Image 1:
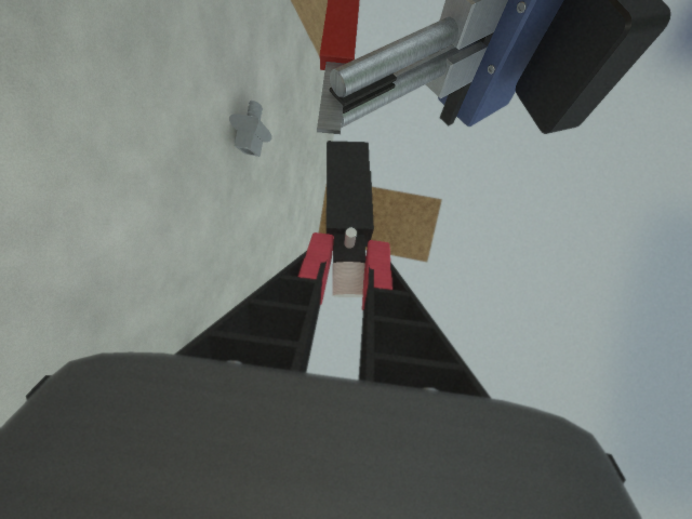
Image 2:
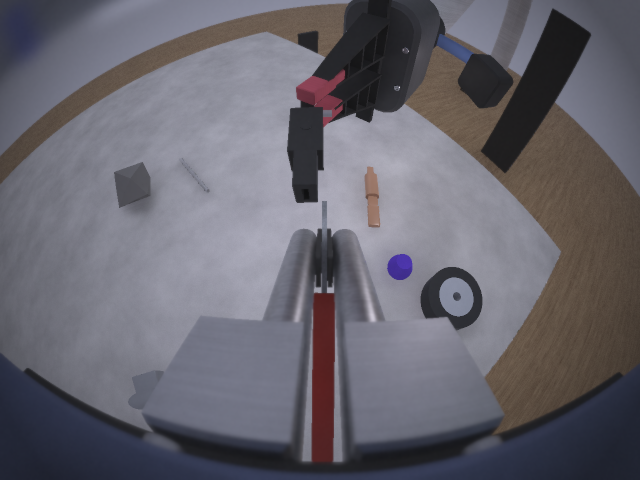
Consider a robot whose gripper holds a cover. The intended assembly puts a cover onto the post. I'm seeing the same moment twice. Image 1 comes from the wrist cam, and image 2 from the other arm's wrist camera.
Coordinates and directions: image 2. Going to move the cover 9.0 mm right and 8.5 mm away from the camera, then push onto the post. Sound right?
Not yet. Tilt the cover's rear end 4.8° away from the camera, pivoting on its leading end. Then make that move, and guide it straight on.
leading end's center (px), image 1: [347, 149]
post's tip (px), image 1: [328, 131]
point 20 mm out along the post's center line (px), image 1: [324, 167]
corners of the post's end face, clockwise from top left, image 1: [316, 128], [340, 130], [340, 134], [317, 132]
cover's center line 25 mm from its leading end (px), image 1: [347, 194]
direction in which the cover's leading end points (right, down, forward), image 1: [-0.01, -0.92, 0.39]
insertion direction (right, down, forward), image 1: [0.07, -0.91, 0.40]
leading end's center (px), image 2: [305, 194]
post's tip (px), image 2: [324, 206]
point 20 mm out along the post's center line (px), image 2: [324, 172]
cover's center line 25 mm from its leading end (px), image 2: [306, 150]
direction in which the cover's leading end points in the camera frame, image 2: [0.00, 0.96, -0.27]
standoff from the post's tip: 1.3 mm
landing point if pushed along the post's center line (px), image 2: [305, 197]
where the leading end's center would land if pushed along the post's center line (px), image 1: [347, 146]
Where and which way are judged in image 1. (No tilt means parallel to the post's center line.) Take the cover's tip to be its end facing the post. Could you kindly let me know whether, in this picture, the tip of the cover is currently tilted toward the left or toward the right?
The tip is tilted toward the left.
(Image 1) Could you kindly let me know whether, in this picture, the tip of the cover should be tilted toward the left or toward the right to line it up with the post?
The tip should be tilted toward the right.
